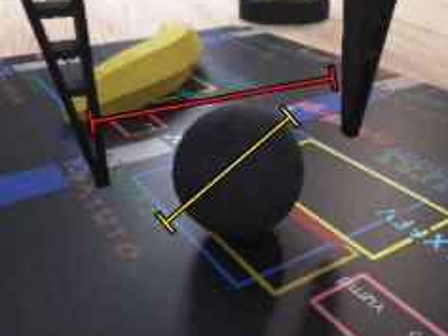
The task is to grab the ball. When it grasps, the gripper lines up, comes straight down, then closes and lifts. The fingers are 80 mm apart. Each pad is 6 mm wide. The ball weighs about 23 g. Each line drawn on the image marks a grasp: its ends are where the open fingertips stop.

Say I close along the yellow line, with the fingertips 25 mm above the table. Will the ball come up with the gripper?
Yes.
